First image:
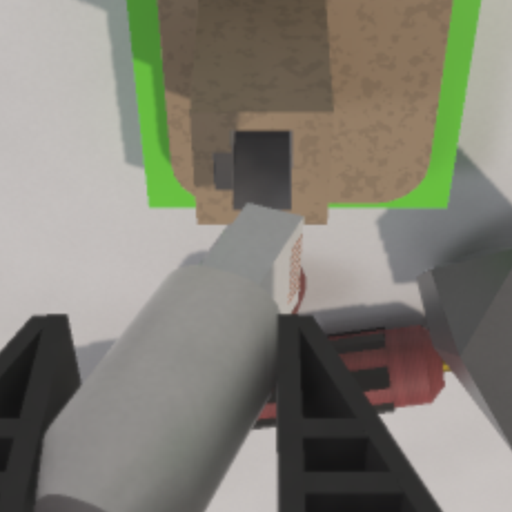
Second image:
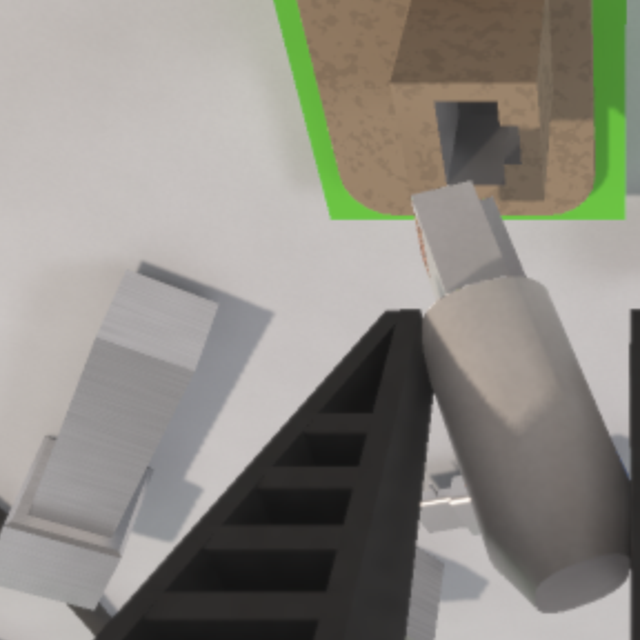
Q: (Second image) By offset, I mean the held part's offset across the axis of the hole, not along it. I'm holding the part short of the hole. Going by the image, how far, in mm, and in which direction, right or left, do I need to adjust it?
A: 1.4 mm, right
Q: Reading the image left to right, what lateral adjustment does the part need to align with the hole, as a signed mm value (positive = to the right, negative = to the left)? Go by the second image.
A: +1.4 mm
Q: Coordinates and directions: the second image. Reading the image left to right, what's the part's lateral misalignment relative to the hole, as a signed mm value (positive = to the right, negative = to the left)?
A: -1.4 mm
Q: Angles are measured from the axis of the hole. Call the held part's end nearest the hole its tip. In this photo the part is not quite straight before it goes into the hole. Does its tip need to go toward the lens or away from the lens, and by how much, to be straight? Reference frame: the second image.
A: Away from the lens, 3°
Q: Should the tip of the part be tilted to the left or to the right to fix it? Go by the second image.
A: The tip should be tilted to the right.
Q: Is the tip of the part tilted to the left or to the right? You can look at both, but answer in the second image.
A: The tip is tilted to the left.
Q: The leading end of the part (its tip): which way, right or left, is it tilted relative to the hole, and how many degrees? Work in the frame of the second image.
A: Left, 22°
